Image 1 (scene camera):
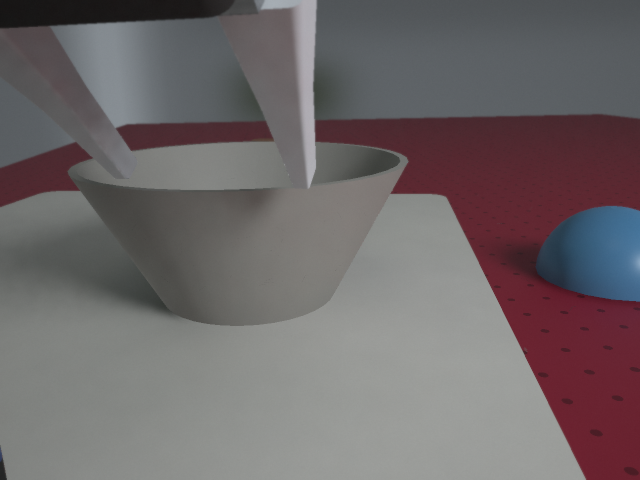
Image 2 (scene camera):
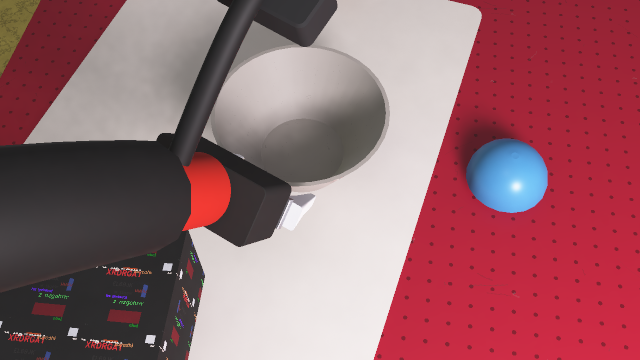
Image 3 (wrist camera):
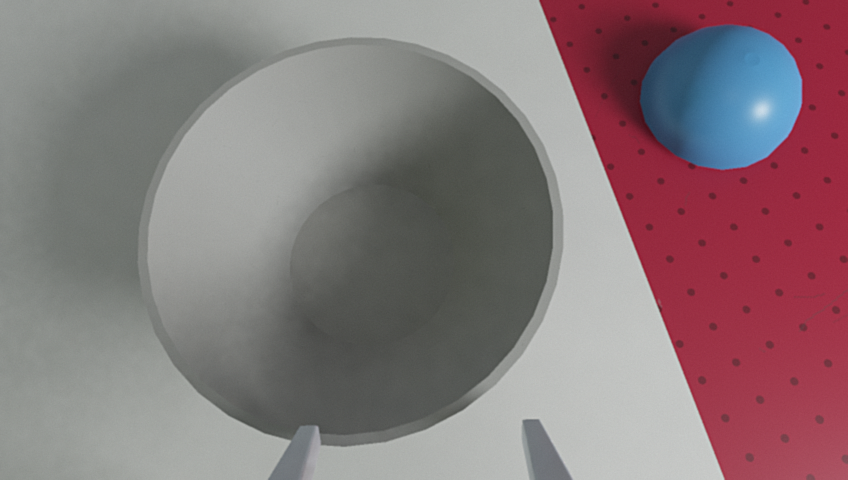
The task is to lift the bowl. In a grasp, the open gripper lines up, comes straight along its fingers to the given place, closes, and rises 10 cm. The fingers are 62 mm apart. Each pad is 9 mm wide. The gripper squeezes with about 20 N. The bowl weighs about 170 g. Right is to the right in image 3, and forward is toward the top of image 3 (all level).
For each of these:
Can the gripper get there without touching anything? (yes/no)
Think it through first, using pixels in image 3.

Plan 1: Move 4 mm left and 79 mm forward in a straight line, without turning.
Path of the gripper's tip: (419, 432) to (407, 190)
Height above the table: 71 mm to 71 mm
Nothing is in the way.
Answer: yes
